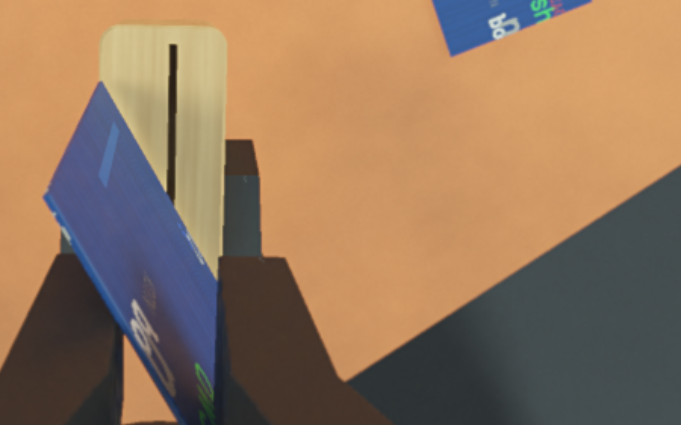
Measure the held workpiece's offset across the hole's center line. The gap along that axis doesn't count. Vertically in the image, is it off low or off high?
Low
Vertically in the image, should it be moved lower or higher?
Higher
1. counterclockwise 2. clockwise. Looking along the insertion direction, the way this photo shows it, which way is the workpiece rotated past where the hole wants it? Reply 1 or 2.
1
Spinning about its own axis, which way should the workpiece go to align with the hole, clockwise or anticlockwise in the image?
It should go clockwise.
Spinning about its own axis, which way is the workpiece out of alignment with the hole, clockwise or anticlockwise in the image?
It's out anticlockwise.
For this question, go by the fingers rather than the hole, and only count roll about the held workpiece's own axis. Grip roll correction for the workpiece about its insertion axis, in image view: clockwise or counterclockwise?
clockwise
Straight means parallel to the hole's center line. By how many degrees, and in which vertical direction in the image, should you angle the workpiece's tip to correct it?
2° down
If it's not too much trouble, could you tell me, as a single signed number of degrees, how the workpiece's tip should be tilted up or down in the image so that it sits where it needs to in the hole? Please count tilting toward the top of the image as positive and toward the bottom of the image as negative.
-2°
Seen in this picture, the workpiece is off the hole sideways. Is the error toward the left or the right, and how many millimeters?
Toward the left, 1.0 mm
